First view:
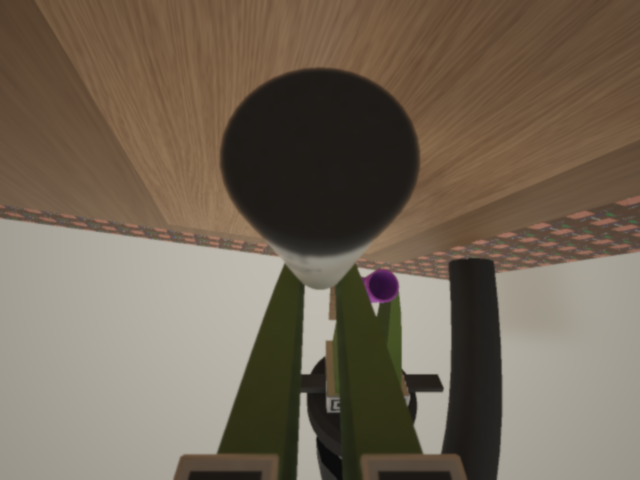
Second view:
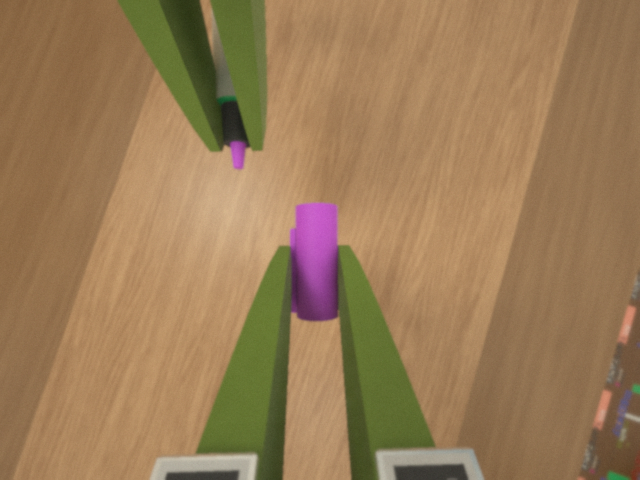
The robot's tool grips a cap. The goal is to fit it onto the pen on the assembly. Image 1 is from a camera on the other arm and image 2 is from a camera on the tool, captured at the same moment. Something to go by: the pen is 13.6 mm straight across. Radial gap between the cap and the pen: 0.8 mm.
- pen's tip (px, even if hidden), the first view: [319, 272]
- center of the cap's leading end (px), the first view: [383, 285]
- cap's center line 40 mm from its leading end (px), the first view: [369, 289]
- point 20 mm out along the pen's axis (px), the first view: [319, 276]
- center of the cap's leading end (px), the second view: [316, 206]
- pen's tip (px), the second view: [238, 168]
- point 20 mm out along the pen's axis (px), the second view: [239, 213]
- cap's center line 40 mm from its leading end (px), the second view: [317, 301]
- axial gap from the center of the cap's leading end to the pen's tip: 17.9 mm
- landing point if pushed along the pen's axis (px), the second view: [315, 163]
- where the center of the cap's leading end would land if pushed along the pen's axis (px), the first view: [391, 282]
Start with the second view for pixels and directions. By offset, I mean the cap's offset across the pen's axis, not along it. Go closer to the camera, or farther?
Farther.
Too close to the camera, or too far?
Too close.
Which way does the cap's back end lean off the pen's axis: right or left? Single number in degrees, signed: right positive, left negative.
-0.6
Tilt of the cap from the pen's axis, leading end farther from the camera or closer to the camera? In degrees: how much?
farther, 0.6°
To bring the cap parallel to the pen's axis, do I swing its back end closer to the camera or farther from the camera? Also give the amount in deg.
farther, 0.6°
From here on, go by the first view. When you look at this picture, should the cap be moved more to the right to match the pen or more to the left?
left
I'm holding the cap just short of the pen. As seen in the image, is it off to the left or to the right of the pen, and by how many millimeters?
To the right, 33.7 mm
